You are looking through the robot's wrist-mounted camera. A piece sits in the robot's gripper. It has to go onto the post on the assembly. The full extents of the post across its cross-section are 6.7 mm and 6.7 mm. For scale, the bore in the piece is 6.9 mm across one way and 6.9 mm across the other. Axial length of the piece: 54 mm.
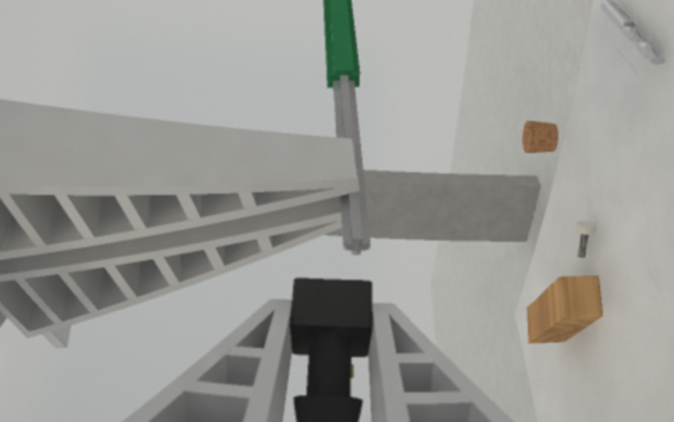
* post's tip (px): (357, 250)
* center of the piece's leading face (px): (332, 296)
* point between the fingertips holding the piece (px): (331, 329)
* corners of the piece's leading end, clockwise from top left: (293, 276), (373, 279), (367, 313), (295, 311)
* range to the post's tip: 15.4 cm
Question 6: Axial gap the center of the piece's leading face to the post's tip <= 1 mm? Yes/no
no
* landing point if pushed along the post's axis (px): (330, 252)
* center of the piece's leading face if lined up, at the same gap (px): (360, 294)
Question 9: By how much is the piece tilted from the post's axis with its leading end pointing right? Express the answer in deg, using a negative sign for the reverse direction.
4
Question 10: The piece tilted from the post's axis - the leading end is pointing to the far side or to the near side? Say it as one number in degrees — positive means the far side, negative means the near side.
-3
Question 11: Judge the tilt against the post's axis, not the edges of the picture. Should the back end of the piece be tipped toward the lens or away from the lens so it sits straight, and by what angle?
Toward the lens, 3°
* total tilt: 5 degrees
